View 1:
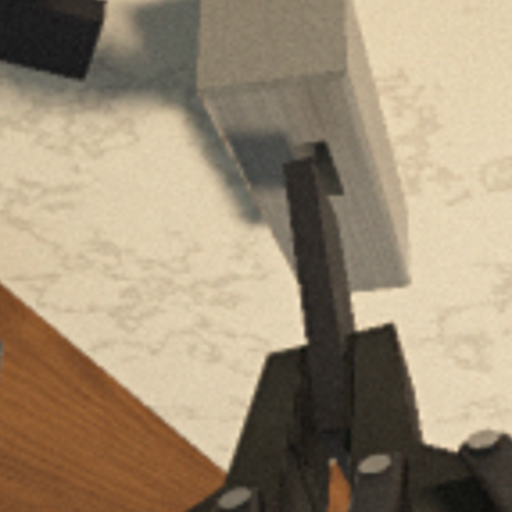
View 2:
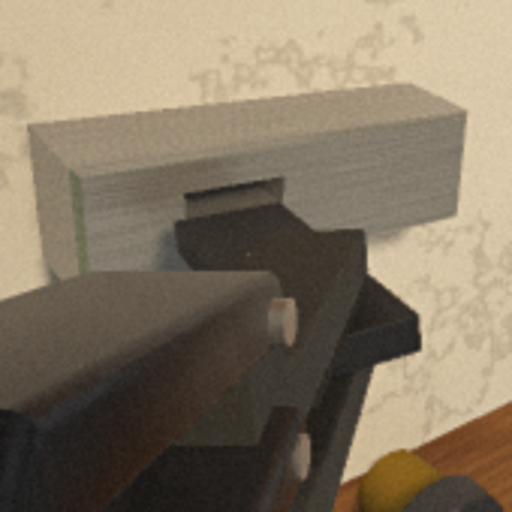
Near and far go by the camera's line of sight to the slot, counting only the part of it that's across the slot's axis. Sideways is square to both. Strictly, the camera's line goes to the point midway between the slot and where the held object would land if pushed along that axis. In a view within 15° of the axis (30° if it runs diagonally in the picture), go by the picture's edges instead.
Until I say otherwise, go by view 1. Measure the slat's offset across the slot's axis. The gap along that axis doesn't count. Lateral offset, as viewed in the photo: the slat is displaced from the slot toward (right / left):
Left

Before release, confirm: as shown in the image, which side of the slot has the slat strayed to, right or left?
Left

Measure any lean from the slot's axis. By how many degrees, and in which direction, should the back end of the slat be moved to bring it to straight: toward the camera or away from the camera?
11°, away from the camera

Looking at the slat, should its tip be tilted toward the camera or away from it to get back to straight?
toward

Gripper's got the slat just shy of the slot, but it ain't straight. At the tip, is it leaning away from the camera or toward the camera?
Away

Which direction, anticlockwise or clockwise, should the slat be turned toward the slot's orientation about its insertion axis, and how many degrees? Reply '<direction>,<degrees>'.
clockwise,3

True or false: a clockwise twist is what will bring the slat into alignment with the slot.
True

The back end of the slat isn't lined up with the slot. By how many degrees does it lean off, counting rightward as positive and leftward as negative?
+6°

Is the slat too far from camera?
No

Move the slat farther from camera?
Yes

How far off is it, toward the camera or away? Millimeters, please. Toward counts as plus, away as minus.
+5.5 mm
